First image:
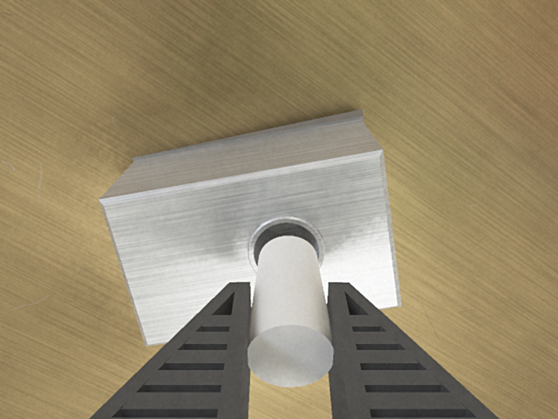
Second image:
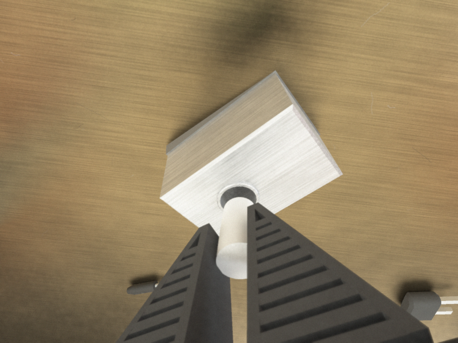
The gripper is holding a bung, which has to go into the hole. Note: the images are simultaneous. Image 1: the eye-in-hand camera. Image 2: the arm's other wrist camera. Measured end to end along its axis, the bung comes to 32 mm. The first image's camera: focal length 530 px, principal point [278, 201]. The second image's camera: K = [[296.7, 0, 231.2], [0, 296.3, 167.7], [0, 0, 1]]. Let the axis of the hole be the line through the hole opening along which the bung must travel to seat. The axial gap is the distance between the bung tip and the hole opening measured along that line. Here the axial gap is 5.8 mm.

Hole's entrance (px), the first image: [286, 253]
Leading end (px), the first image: [288, 260]
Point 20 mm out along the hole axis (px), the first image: [287, 292]
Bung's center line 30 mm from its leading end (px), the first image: [290, 350]
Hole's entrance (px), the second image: [238, 200]
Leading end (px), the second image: [239, 210]
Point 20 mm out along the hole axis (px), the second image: [242, 233]
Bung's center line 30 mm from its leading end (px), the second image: [240, 258]
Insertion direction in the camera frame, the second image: [-0.07, -0.59, 0.81]
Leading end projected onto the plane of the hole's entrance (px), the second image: [238, 202]
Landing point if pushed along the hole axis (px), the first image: [287, 249]
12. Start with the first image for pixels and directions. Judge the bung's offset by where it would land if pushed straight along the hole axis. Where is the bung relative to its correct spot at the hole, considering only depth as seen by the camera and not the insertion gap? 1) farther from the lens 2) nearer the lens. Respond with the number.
2
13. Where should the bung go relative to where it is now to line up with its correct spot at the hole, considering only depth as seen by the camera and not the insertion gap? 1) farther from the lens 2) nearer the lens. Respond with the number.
1
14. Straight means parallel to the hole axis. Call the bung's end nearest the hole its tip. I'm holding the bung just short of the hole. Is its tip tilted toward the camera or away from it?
Toward the camera.
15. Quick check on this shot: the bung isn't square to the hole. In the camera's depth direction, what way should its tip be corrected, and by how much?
Away from the camera, 11°
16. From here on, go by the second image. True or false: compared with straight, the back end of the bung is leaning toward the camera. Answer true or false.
true
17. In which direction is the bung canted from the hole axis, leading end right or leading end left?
Right
